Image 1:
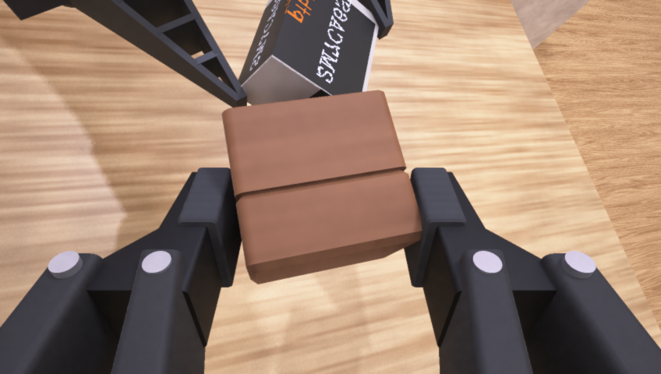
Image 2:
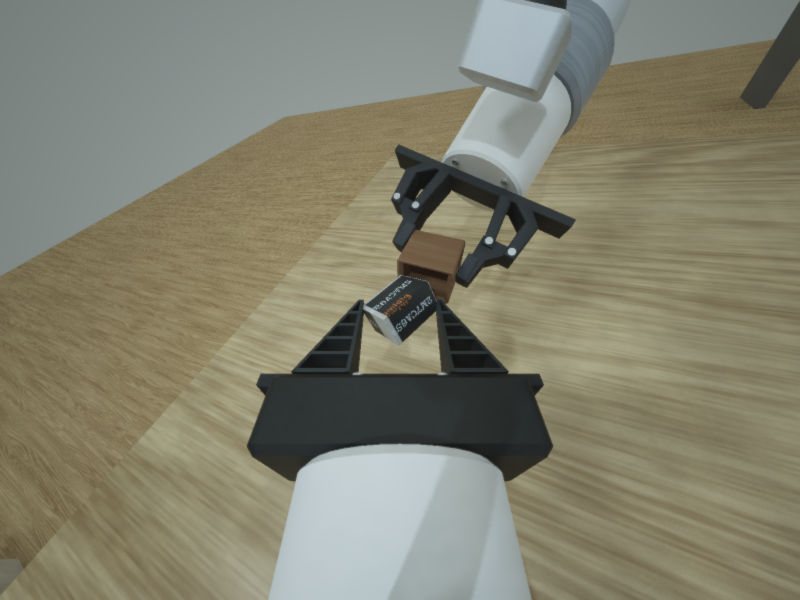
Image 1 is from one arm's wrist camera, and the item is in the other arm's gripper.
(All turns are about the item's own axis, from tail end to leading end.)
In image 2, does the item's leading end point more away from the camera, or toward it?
away

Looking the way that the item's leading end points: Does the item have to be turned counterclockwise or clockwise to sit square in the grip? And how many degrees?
clockwise, 35°

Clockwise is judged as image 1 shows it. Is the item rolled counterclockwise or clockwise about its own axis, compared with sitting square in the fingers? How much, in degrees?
clockwise, 35°

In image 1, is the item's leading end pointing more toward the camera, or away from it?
toward

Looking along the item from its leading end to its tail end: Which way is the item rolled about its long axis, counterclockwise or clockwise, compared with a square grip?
clockwise
